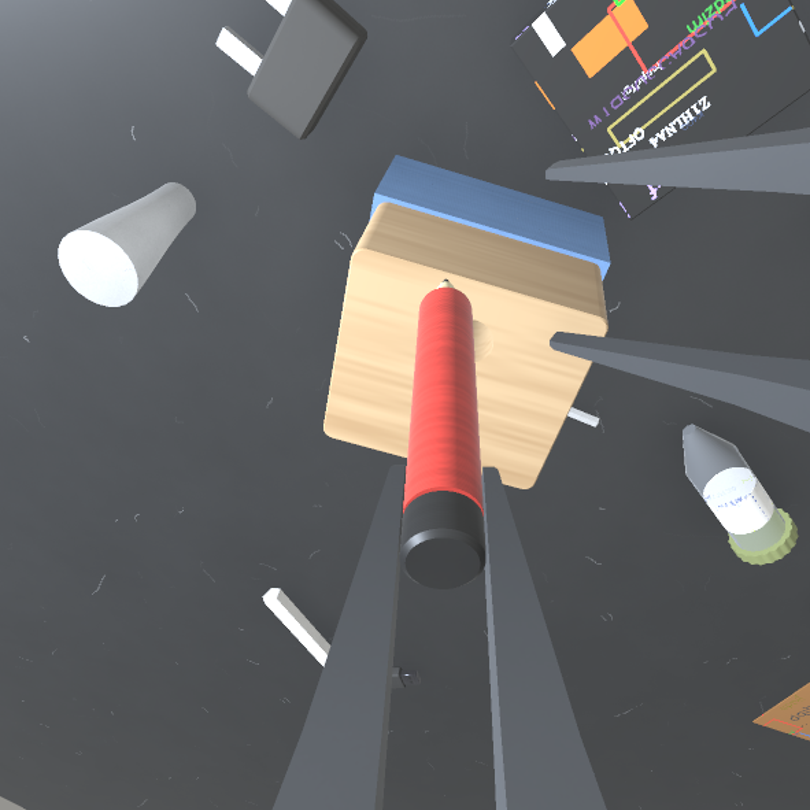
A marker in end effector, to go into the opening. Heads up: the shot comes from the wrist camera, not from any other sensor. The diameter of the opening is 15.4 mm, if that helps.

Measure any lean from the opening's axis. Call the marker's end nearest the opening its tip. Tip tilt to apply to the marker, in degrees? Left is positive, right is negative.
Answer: -6°
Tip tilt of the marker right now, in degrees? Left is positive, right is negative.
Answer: +6°
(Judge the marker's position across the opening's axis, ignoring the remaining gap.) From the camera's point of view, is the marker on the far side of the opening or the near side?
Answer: The near side
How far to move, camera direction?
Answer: 20.8 mm away from the camera.
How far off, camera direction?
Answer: 20.8 mm too close to the camera.
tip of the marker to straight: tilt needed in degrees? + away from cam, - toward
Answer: -3°
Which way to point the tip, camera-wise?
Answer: Toward the camera.
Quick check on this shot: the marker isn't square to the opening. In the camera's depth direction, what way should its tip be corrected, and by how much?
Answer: Toward the camera, 3°
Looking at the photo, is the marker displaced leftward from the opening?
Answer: Yes
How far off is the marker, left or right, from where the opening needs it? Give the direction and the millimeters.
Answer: 10.5 mm left
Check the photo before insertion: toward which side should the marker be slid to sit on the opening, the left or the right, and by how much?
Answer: The right, 10.5 mm
